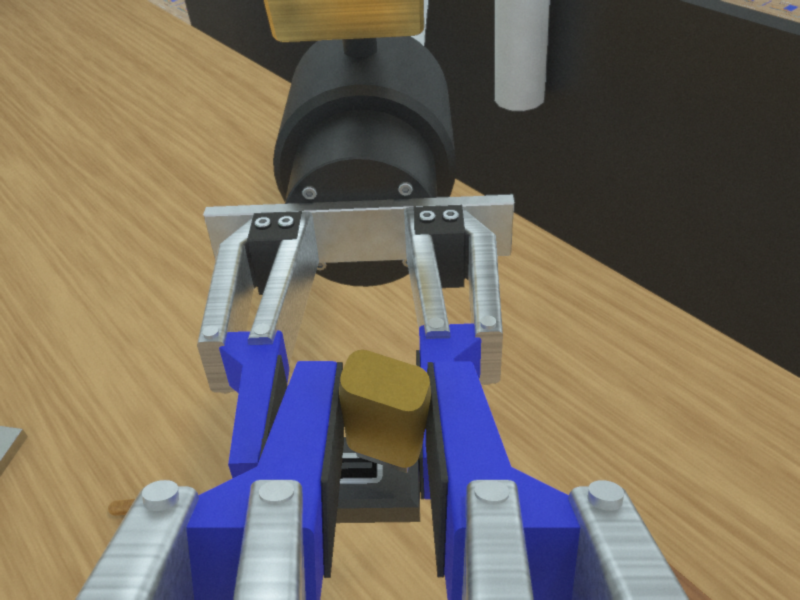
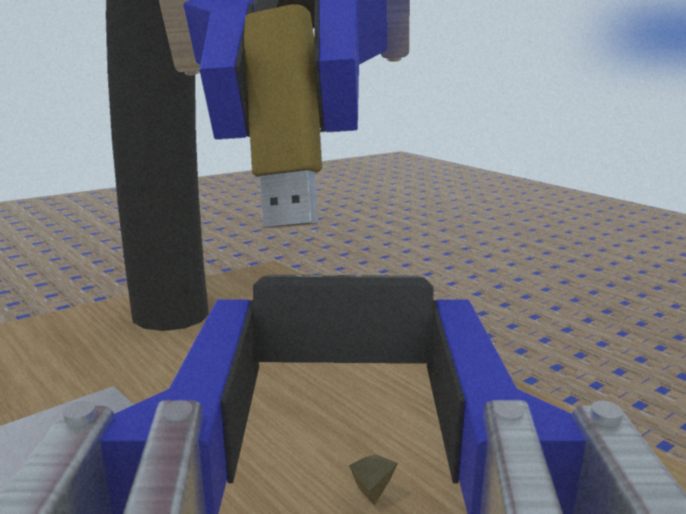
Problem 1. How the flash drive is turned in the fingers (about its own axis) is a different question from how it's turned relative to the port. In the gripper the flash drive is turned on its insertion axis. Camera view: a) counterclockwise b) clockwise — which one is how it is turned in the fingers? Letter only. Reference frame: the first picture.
b
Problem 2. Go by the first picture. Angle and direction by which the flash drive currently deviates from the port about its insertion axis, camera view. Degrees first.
19° clockwise
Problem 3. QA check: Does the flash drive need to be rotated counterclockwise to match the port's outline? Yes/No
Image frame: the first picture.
Yes
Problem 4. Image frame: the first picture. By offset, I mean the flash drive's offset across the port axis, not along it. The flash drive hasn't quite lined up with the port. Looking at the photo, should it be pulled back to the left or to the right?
It should be pulled back to the left.
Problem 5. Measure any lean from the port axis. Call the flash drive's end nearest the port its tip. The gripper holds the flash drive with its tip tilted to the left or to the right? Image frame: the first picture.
The tip is tilted to the left.
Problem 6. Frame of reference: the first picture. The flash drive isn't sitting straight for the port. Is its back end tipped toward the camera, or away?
Toward
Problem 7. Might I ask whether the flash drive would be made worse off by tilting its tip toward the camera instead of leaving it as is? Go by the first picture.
No
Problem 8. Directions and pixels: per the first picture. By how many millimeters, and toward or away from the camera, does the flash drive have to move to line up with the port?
3 mm away from the camera.
